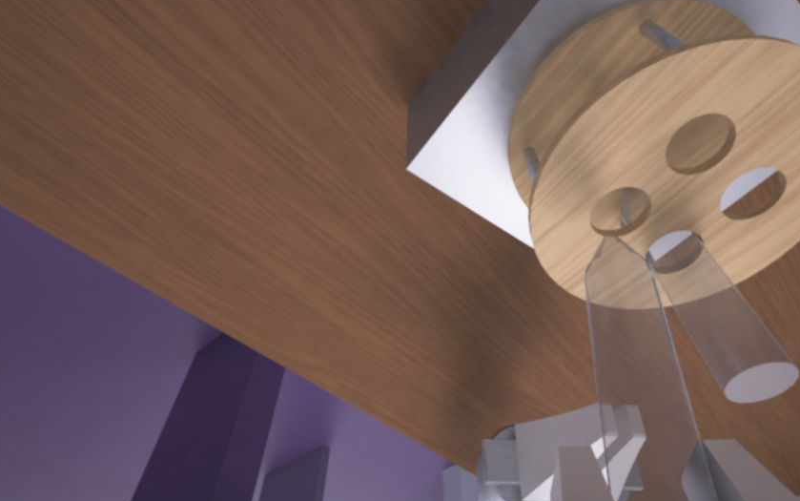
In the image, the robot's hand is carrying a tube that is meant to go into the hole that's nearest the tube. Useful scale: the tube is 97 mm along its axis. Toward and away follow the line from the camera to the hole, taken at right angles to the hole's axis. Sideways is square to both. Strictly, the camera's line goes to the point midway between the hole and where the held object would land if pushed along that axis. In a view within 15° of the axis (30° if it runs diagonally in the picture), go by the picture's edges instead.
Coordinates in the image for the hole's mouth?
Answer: (620,213)
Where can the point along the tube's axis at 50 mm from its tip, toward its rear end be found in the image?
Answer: (637,378)
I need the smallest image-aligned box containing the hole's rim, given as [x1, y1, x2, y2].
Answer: [589, 187, 651, 237]
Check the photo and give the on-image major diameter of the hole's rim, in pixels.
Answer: 65 px
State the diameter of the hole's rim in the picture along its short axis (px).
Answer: 46 px
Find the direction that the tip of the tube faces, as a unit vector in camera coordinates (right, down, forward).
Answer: [0.16, -0.65, 0.74]
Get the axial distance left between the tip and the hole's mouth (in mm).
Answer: 11.8 mm
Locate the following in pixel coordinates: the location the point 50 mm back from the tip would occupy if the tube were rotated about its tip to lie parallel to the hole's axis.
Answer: (682,377)
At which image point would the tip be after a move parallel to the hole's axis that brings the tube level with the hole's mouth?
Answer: (598,217)
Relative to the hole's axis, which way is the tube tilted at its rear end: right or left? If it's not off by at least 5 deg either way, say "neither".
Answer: left
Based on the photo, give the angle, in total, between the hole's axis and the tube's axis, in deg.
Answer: 11 deg
